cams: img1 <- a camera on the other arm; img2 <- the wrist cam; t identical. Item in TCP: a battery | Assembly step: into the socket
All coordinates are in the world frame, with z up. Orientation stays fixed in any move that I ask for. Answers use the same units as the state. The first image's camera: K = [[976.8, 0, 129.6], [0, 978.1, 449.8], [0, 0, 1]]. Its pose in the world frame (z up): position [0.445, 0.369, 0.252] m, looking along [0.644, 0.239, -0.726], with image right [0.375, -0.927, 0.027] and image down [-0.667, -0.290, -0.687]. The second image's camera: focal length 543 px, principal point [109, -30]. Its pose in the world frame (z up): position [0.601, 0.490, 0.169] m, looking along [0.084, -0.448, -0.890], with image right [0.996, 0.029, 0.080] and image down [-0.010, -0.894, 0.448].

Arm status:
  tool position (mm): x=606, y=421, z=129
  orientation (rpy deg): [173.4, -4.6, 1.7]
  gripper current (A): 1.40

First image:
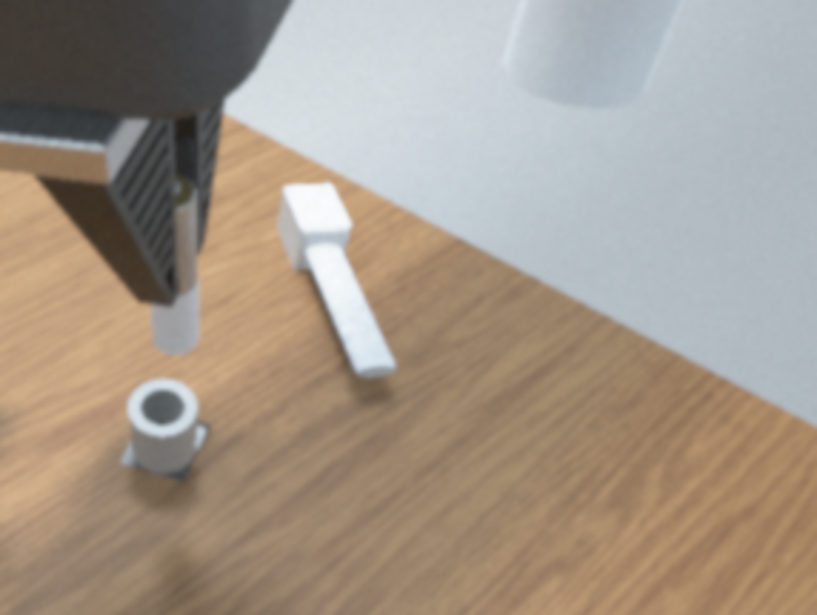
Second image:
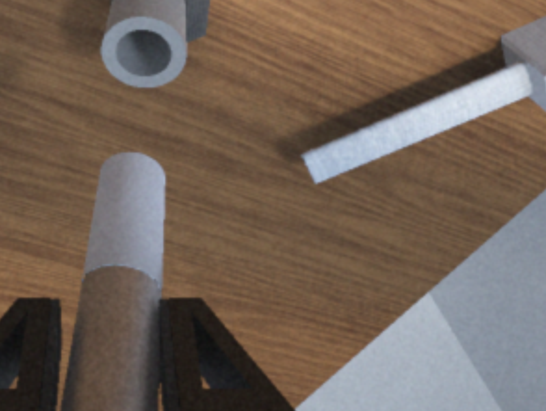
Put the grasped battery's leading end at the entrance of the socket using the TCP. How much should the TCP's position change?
x=5, y=4, z=-28
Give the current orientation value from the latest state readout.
[173.4, -4.6, 1.7]
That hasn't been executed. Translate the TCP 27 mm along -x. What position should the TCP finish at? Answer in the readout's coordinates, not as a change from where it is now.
x=579, y=421, z=129
